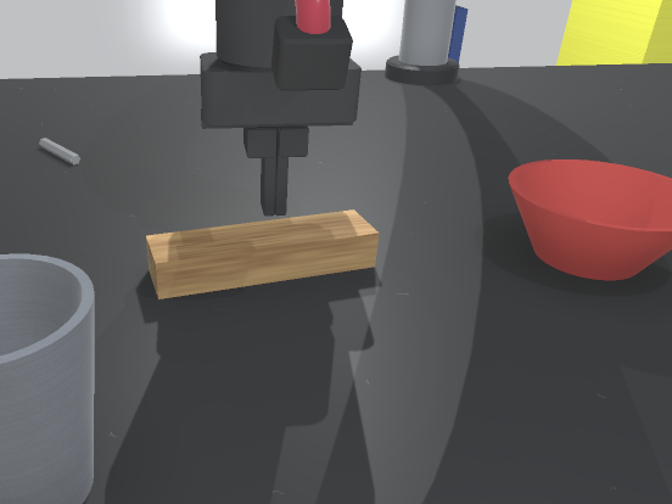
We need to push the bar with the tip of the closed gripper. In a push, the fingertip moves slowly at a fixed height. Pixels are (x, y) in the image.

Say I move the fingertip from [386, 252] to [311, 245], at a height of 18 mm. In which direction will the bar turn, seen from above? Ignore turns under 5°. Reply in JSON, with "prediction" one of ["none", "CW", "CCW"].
{"prediction": "CCW"}
